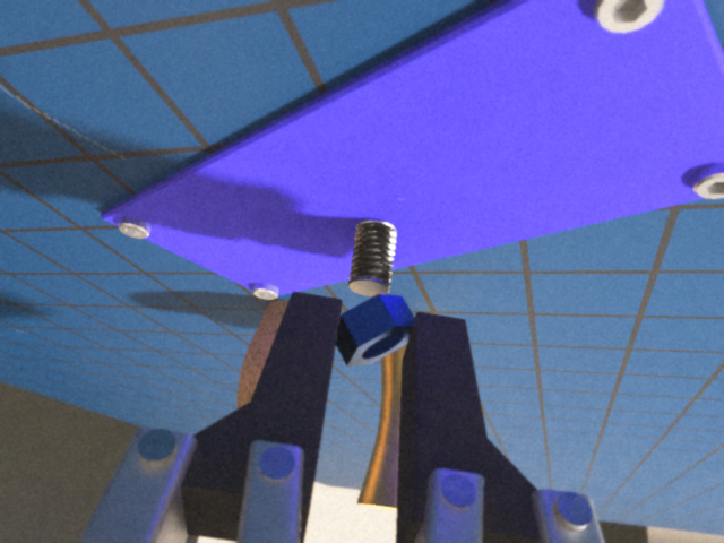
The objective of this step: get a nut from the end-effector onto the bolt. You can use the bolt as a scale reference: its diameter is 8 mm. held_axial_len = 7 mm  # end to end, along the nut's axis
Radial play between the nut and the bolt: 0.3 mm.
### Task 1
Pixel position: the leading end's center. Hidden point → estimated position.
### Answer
(365, 314)
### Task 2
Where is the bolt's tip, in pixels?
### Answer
(368, 288)
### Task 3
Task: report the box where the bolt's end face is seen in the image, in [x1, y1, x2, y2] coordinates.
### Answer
[347, 279, 389, 296]
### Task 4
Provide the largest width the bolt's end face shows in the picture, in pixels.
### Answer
42
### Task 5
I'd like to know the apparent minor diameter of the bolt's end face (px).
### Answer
16
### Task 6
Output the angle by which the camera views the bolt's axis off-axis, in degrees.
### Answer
68
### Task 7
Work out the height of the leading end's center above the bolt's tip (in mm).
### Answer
4.1
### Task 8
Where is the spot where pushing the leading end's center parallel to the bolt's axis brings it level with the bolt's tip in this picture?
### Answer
(368, 293)
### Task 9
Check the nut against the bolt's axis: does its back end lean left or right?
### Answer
right
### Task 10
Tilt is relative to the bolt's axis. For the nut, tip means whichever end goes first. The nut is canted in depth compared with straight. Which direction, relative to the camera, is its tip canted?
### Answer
Away from the camera
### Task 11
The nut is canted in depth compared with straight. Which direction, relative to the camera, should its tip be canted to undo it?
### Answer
Toward the camera
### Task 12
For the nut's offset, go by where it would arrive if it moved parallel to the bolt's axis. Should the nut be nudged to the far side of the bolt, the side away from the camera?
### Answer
No
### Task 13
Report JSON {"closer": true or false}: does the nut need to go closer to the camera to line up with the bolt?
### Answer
{"closer": true}
